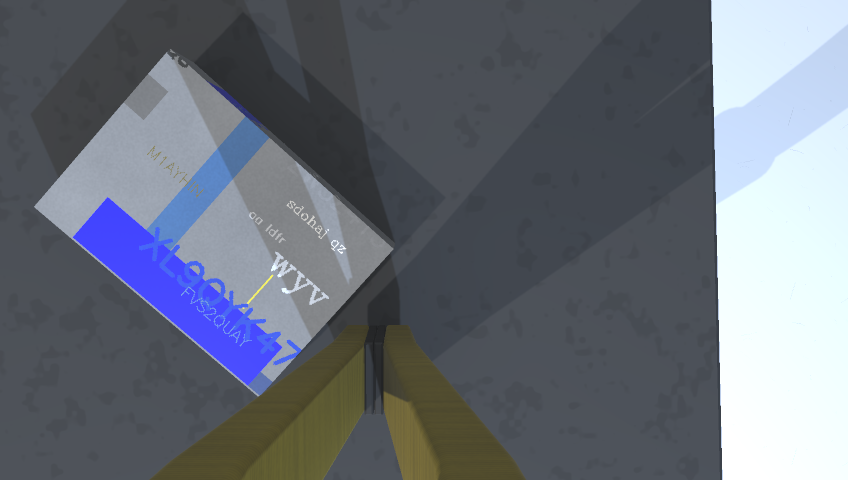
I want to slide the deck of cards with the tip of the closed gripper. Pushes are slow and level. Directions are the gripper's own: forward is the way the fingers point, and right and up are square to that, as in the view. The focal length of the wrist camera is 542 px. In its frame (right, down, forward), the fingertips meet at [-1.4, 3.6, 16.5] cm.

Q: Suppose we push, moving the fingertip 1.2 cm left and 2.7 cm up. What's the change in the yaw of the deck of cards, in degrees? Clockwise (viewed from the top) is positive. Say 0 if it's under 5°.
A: -14
